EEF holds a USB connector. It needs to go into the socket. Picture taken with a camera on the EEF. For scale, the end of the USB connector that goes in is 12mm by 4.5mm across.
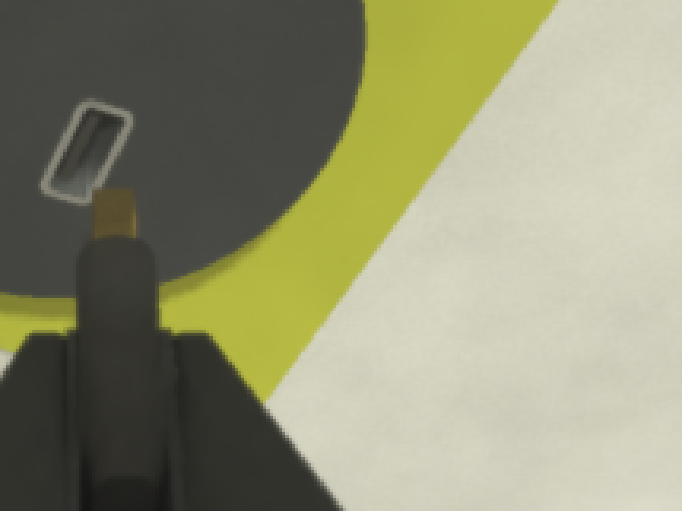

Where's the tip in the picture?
(111, 231)
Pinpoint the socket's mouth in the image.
(86, 153)
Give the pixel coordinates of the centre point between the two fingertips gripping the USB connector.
(116, 367)
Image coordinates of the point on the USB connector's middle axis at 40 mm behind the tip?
(123, 509)
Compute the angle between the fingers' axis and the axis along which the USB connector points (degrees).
0°
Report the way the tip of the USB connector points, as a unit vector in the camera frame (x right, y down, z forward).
[0.00, -0.72, 0.69]
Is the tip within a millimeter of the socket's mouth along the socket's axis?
no
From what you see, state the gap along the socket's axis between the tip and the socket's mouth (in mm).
19.4 mm
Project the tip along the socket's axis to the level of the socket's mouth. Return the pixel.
(98, 127)
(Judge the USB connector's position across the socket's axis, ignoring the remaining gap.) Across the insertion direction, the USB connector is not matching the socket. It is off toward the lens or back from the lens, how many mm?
Toward the lens, 3.5 mm.
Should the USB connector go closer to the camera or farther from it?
Farther
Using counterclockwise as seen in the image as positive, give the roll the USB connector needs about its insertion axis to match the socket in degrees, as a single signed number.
-22
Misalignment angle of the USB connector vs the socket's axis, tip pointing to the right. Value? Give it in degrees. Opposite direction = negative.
3
